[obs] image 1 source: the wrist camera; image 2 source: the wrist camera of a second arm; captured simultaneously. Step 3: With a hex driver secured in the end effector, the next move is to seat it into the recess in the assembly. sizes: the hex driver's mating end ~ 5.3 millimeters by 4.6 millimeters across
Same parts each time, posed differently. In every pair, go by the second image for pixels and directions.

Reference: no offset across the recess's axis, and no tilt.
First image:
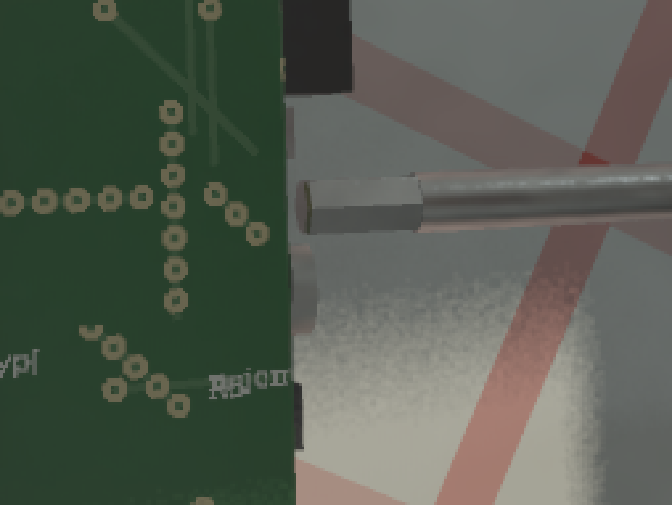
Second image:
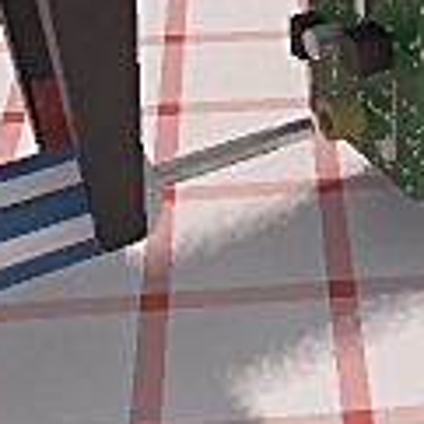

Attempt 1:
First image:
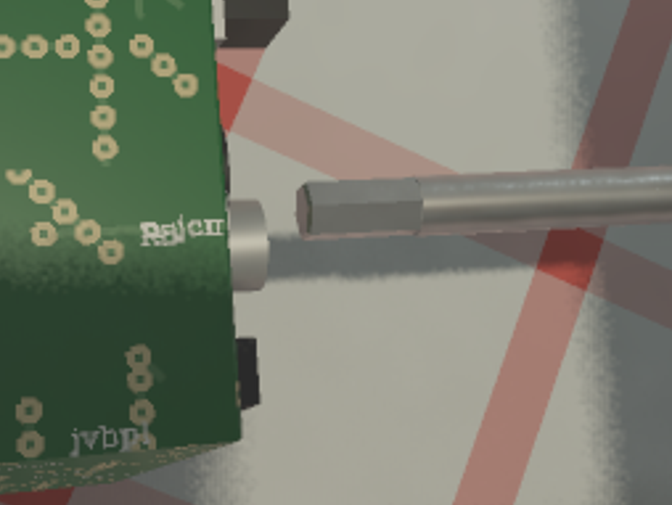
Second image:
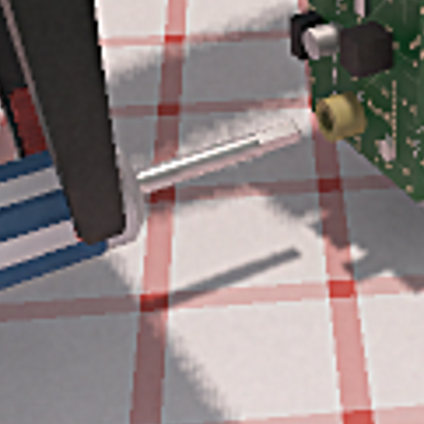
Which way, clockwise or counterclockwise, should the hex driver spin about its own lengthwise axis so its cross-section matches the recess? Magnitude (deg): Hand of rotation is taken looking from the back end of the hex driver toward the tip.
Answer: 0°
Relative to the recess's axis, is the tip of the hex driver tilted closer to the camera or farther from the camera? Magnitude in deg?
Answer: 0°
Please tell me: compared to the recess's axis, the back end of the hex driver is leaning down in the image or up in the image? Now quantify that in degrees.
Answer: 0°
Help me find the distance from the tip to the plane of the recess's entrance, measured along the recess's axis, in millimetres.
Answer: 8.0 mm

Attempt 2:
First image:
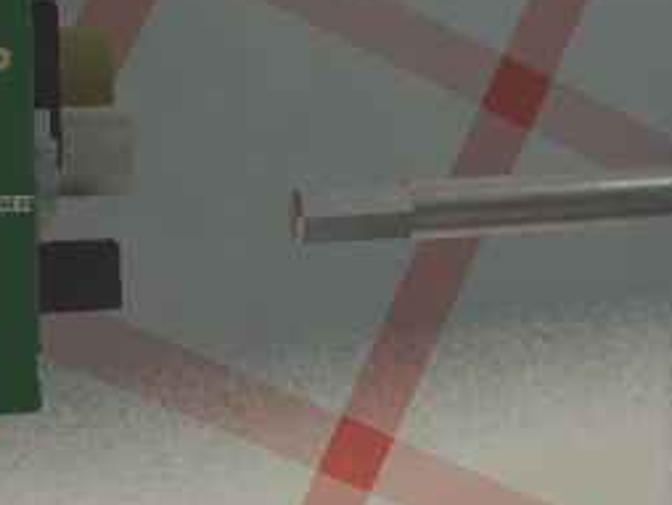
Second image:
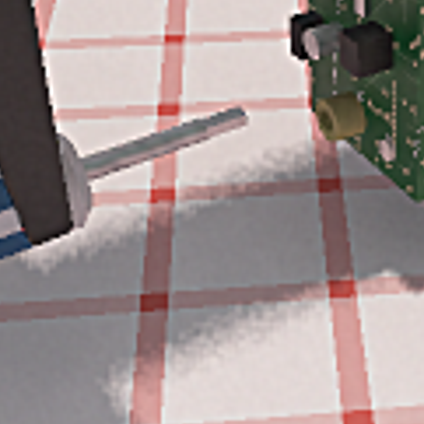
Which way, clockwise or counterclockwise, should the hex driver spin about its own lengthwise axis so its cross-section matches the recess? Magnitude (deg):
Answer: 0°
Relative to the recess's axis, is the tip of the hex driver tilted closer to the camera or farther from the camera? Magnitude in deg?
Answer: 0°
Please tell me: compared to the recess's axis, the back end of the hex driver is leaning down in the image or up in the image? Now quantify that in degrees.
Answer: down, 2°
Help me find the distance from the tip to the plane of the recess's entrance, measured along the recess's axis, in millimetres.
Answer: 15.2 mm

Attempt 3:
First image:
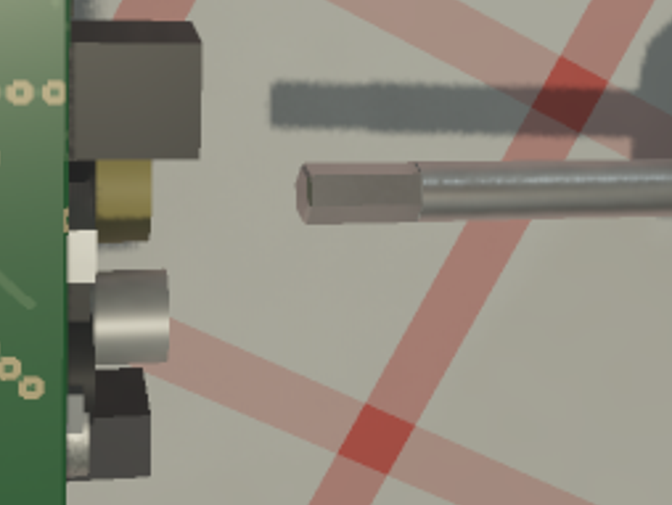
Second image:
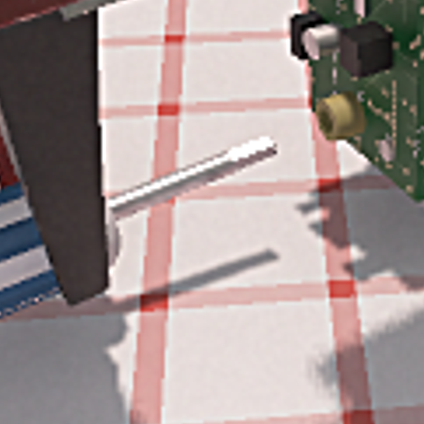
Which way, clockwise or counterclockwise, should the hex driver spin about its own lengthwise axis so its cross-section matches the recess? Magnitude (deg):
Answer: clockwise, 8°
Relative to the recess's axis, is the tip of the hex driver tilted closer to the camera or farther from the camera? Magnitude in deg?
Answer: closer, 4°
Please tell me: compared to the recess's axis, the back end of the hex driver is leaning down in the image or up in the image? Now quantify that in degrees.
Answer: down, 3°
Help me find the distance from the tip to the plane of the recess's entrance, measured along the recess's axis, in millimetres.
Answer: 13.0 mm

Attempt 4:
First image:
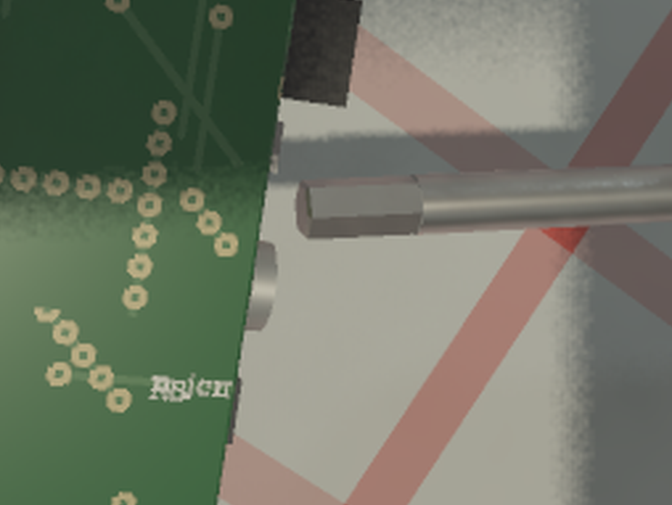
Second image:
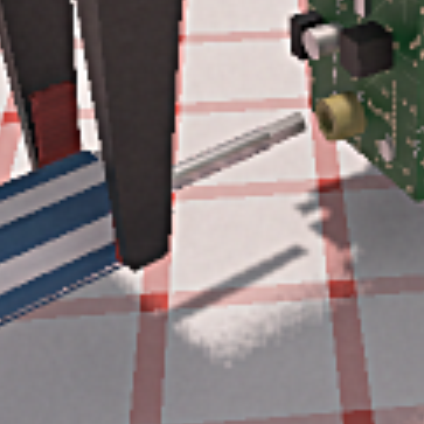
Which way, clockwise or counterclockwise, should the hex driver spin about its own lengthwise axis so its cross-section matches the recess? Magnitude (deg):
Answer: clockwise, 9°
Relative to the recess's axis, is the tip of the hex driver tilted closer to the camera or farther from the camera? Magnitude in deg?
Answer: farther, 8°
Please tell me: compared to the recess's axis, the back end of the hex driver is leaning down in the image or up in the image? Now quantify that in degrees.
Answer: down, 5°
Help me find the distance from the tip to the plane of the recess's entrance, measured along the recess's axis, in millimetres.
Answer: 6.3 mm

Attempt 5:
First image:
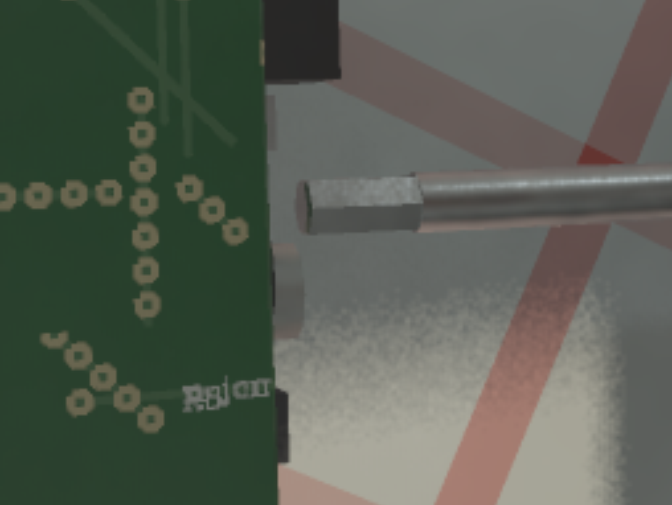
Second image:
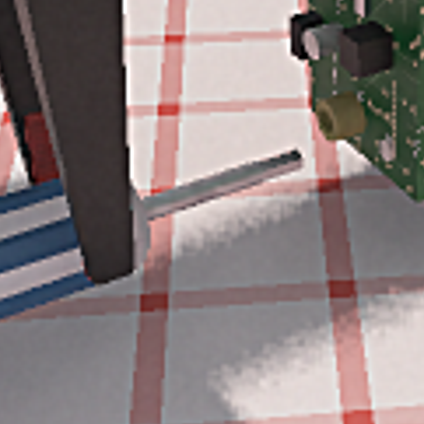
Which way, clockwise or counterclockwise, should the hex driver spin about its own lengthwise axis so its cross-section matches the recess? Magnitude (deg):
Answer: 0°
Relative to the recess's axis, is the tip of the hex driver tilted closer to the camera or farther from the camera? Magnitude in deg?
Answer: 0°
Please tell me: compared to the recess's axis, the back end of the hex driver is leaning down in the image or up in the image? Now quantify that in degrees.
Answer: 0°
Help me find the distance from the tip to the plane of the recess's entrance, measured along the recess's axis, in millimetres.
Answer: 7.3 mm
